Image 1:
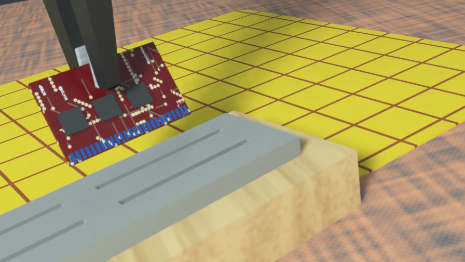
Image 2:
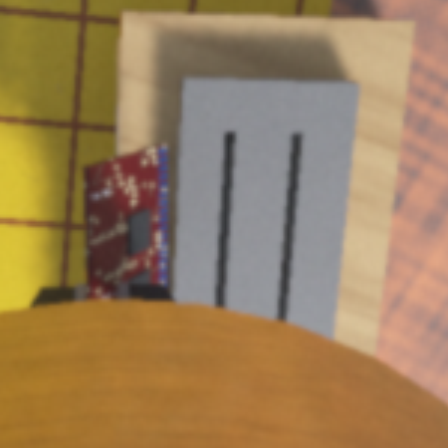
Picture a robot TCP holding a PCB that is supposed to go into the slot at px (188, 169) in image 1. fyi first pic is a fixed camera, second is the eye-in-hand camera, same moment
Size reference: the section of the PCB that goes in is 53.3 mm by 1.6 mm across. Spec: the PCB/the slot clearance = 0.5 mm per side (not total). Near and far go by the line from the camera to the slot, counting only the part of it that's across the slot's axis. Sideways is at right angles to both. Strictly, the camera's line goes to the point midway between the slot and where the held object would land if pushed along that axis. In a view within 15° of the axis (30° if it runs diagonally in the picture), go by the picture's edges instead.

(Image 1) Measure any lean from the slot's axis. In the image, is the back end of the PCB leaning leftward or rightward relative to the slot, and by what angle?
Leftward, 15°
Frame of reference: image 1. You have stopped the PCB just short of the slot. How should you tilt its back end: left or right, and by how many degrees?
Right, 15°
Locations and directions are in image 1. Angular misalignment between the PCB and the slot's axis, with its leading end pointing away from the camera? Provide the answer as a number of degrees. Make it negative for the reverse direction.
-29
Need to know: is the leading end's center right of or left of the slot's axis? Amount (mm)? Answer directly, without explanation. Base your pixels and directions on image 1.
16.3 mm left
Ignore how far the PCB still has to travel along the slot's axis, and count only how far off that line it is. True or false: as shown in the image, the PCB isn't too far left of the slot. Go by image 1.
False
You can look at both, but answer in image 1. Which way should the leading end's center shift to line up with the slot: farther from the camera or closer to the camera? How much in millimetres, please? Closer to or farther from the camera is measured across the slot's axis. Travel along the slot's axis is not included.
25.7 mm closer
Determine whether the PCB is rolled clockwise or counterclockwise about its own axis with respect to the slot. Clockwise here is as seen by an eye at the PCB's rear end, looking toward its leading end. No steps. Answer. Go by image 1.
counterclockwise
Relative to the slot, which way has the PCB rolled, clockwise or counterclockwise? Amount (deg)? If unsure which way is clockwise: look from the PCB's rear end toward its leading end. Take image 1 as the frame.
3° counterclockwise
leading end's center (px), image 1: (134, 138)
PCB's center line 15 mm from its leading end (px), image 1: (115, 102)
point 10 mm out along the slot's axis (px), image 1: (183, 142)
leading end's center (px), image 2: (164, 255)
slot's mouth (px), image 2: (288, 243)
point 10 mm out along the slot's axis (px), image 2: (298, 256)
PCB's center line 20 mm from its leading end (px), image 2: (120, 279)
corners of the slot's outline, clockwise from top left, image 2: (292, 132), (302, 132), (284, 346), (274, 346)
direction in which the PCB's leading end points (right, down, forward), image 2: [0.49, -0.23, 0.84]
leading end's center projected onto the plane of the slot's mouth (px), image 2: (163, 250)
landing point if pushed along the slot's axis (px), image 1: (136, 149)
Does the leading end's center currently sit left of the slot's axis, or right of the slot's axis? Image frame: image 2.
left
